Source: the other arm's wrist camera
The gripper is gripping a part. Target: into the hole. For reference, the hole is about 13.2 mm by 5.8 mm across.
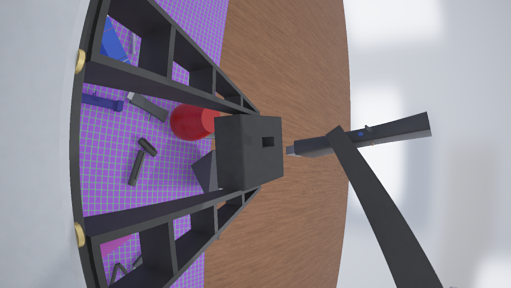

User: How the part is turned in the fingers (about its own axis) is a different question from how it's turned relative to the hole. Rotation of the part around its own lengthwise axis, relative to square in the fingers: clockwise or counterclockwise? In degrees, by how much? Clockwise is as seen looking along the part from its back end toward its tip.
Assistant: clockwise, 2°
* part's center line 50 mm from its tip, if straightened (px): (390, 151)
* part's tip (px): (291, 151)
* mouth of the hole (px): (268, 142)
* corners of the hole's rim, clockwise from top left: (261, 137), (273, 136), (274, 146), (262, 148)
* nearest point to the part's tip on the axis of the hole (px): (293, 141)
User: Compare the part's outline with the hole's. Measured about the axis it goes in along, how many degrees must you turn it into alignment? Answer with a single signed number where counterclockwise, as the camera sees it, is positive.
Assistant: +12 degrees
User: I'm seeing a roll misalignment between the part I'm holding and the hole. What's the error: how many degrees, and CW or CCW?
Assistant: 12° CW
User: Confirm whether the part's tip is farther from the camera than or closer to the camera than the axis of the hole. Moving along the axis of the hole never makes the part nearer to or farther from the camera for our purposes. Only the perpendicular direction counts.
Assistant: closer
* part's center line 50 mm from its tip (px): (386, 133)
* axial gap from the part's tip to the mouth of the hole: 15.4 mm
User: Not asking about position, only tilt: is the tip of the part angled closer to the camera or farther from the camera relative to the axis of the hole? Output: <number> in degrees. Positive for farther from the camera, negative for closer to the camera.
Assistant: +8
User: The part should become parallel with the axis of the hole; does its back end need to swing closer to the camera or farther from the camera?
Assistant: farther
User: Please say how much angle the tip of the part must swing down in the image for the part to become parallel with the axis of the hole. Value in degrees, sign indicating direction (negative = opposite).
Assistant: -9
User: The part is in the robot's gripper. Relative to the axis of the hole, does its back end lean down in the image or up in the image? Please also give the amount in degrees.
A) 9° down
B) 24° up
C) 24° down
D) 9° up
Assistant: D
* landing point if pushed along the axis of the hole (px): (266, 151)
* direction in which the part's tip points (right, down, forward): [-0.74, 0.17, 0.65]
